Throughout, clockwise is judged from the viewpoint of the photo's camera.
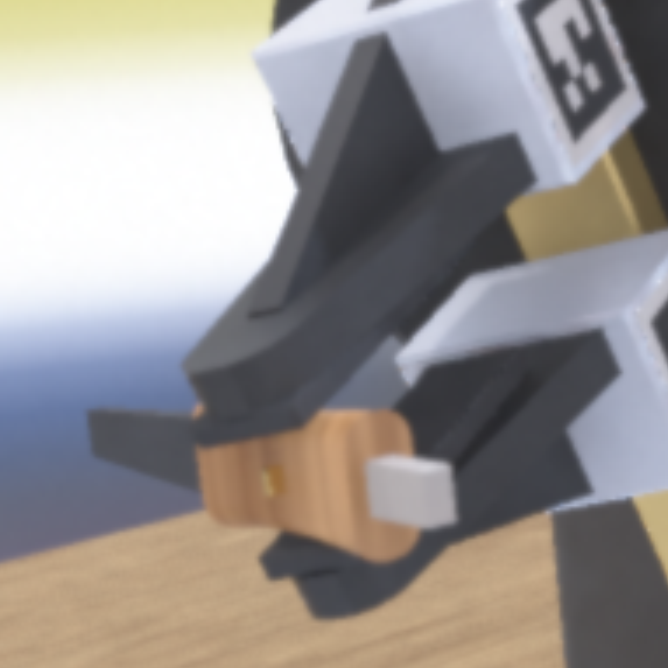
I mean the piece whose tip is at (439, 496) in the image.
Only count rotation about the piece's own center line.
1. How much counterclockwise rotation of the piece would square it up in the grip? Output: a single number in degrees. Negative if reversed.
21
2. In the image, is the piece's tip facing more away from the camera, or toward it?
toward
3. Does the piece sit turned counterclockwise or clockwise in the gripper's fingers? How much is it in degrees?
clockwise, 21°
